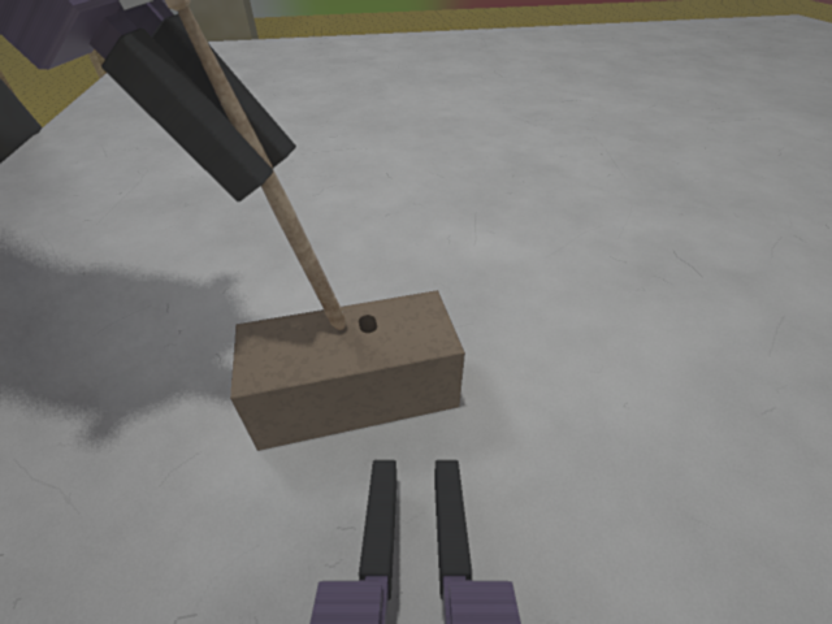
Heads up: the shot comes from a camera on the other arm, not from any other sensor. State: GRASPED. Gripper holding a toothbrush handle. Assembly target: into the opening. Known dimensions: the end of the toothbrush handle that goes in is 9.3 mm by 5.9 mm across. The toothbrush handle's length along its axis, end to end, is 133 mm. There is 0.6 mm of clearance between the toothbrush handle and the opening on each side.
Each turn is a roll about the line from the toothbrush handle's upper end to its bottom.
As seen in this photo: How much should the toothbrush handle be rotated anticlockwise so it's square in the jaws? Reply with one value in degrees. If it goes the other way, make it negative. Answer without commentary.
-29
